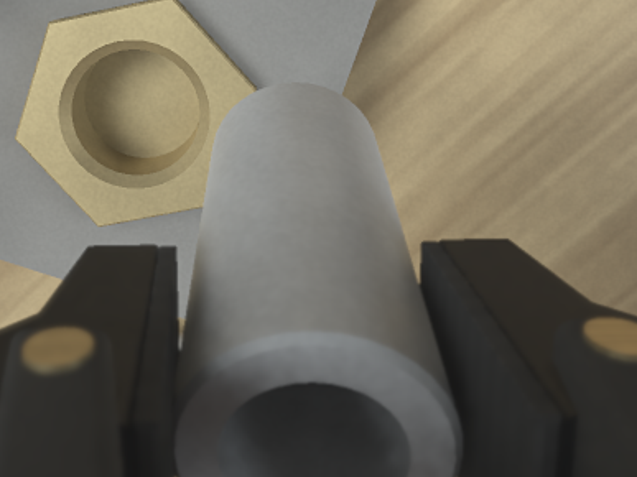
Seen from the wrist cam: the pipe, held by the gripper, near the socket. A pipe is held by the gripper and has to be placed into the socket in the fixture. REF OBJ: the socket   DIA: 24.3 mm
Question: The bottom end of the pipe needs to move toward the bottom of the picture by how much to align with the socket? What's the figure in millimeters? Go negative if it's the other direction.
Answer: 1.6

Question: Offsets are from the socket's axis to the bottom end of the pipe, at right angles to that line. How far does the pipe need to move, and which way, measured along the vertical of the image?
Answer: 1.6 mm toward the bottom

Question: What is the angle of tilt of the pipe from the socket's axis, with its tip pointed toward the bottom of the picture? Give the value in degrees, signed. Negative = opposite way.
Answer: -11.5

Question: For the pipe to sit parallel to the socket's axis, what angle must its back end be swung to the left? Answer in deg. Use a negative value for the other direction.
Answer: -2.2

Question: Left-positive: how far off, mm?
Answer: -27.2 mm

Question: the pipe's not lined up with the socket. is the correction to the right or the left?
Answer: to the left

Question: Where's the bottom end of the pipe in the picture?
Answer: (294, 159)

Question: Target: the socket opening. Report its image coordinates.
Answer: (134, 115)

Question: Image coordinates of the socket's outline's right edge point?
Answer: (199, 115)

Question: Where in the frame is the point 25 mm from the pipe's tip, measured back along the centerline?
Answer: (300, 264)

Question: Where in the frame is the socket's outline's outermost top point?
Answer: (132, 50)

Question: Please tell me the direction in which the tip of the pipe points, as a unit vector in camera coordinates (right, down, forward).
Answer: [0.07, -0.36, 0.93]

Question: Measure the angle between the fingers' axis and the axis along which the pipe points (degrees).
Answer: 10.5°

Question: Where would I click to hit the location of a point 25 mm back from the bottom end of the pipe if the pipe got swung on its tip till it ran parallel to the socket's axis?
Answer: (311, 222)

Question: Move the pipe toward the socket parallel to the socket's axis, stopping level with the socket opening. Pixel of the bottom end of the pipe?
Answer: (280, 108)

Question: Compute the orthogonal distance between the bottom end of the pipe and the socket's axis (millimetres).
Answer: 27.3 mm
